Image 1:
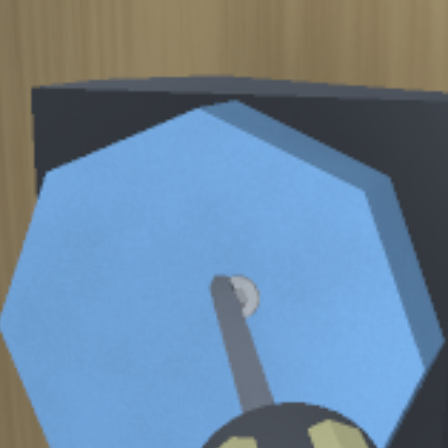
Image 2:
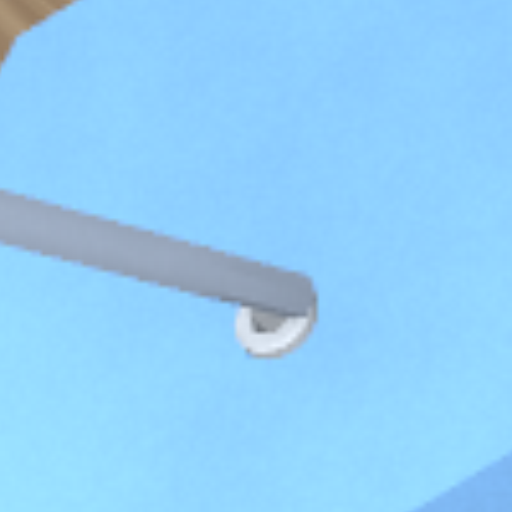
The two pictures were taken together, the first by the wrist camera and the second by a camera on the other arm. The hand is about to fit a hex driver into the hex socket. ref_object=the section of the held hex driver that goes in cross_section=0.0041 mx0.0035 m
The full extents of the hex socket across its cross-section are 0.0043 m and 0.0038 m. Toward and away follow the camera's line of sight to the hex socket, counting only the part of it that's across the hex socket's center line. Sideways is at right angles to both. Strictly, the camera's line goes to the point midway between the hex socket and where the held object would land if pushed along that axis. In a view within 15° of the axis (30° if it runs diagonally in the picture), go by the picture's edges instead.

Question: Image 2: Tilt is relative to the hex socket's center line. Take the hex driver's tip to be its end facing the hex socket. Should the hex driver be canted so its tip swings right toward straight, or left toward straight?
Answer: Left
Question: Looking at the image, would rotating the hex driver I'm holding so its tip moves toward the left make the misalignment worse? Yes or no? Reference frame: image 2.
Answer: No
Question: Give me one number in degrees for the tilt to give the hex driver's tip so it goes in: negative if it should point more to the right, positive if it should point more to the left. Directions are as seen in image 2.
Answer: +24°
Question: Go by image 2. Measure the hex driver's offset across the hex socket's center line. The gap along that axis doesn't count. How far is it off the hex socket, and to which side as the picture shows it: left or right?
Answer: 2.9 mm to the right
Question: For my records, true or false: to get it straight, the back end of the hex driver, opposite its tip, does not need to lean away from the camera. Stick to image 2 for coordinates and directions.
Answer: False
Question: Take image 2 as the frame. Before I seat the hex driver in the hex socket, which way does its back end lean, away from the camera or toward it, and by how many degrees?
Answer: Toward the camera, by 3 degrees.
